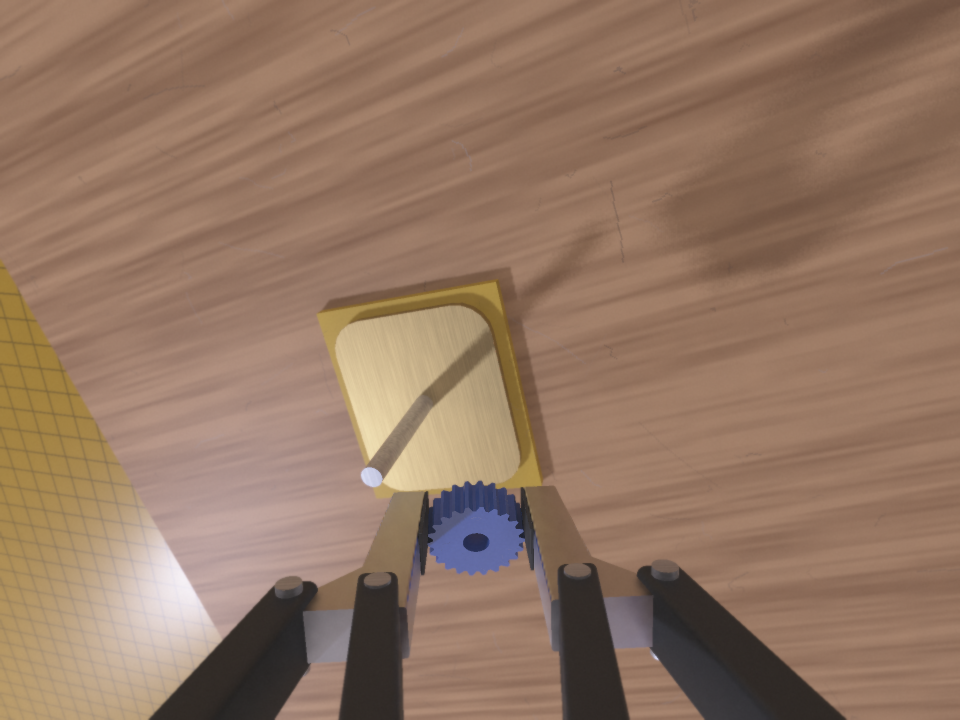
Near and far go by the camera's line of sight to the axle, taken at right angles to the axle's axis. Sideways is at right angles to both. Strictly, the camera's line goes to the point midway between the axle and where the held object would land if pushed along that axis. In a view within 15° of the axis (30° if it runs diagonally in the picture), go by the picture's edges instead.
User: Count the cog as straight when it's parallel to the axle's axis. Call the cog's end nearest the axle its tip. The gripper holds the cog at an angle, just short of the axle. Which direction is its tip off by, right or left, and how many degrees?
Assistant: Left, 18 degrees

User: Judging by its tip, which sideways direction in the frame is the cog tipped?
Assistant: Left

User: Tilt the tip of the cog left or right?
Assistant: Right

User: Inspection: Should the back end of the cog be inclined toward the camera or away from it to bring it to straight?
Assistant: The back end should be inclined 3° toward the camera.

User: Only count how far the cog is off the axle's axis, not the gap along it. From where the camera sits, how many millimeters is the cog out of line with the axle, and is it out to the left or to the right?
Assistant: 27.0 mm, to the right

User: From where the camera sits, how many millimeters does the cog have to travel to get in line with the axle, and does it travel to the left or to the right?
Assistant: 27.0 mm, to the left

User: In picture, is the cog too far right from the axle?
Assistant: Yes
